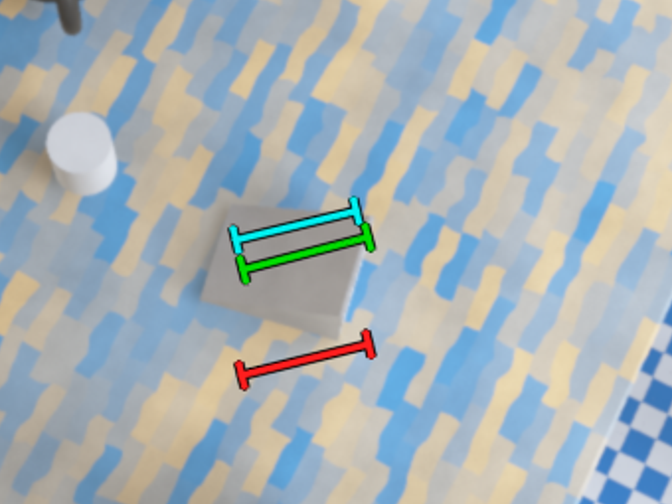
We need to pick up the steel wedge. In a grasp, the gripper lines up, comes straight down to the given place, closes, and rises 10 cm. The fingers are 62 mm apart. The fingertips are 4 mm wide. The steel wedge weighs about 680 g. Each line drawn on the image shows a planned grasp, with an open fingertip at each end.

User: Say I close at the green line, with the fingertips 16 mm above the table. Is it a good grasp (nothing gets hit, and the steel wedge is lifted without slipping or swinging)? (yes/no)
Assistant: no
